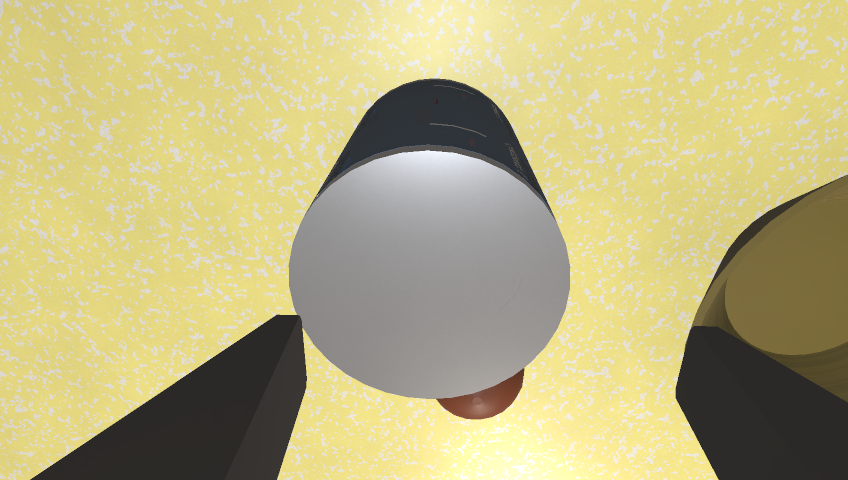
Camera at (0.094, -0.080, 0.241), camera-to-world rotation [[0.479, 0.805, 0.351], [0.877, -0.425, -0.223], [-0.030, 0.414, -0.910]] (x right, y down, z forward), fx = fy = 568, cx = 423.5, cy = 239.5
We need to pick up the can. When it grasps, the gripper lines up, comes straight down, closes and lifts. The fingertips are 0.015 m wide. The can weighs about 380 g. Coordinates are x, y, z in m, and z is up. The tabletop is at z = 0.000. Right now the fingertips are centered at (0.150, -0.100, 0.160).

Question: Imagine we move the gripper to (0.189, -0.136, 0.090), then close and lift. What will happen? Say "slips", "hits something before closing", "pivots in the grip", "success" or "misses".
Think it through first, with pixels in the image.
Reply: Open fingertips: (328, 355) and (530, 360)
Their height above the table: 0.090 m
Way in: clear.
The fingers overlap it by 0.020 m from their tips.
They meet a corner or a slope.
That's too steep for friction to hold.
Answer: slips
